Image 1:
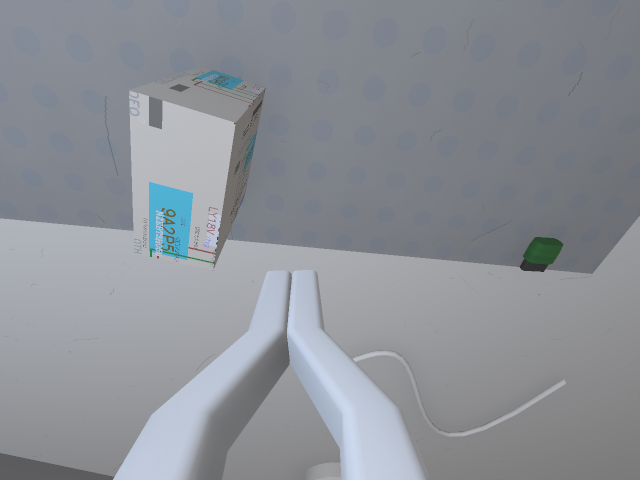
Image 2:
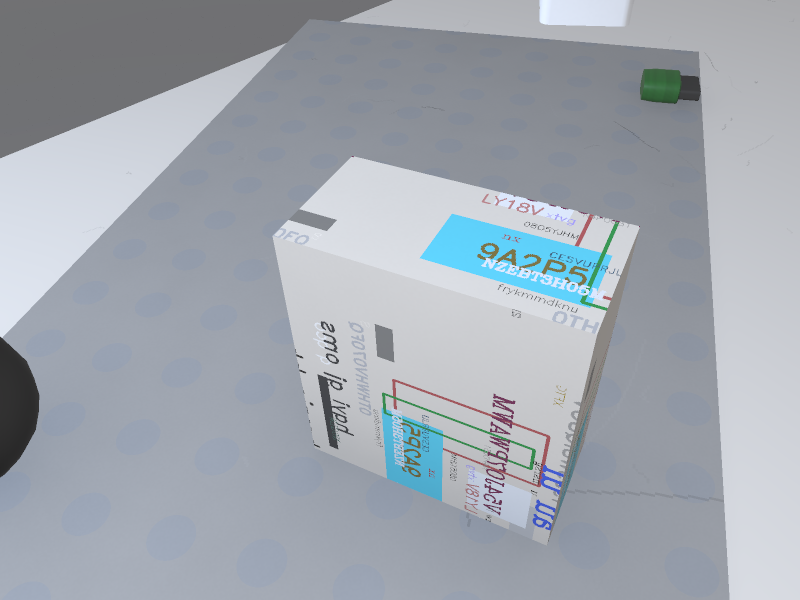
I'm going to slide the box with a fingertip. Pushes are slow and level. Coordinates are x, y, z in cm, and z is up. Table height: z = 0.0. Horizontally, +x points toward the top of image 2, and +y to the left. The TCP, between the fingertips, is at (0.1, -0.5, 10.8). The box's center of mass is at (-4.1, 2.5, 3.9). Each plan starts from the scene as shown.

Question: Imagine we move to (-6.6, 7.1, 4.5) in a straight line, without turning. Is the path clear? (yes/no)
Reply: no

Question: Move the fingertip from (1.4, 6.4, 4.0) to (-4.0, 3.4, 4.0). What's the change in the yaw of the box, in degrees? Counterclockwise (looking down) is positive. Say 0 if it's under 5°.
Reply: 25

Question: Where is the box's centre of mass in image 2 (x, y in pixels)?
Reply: (451, 354)
